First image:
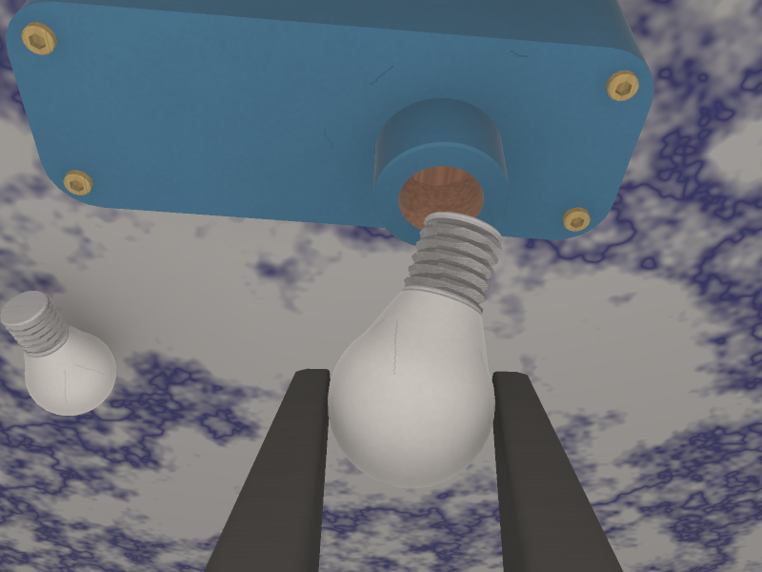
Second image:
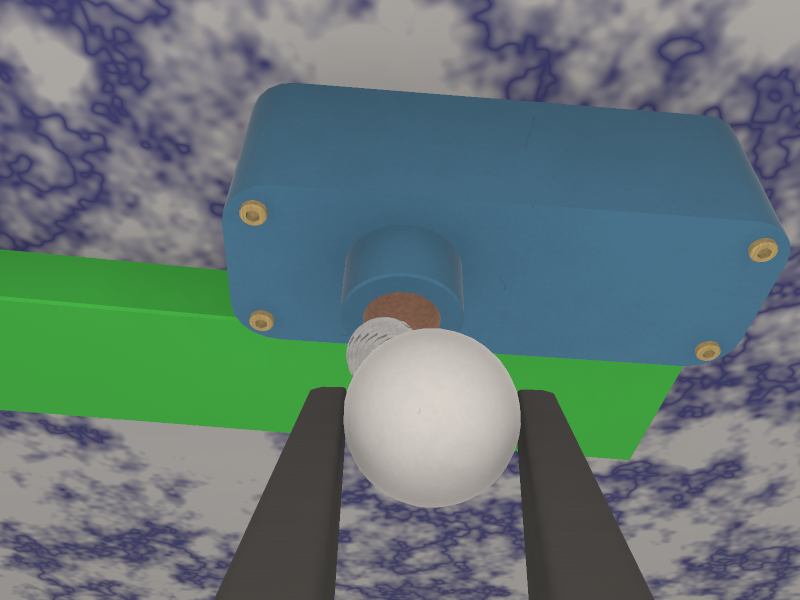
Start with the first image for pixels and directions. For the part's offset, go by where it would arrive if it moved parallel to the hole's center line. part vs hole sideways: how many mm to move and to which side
3.1 mm, left

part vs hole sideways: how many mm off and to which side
3.1 mm, right

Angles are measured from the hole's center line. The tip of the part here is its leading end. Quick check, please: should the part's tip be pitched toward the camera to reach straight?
No

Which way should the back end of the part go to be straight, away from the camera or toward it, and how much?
Toward the camera, 28 degrees.

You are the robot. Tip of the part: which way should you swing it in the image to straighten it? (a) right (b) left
b

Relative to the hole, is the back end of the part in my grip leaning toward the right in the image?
No

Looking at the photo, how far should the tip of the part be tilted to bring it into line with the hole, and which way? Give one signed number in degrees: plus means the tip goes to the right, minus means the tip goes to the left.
-20°
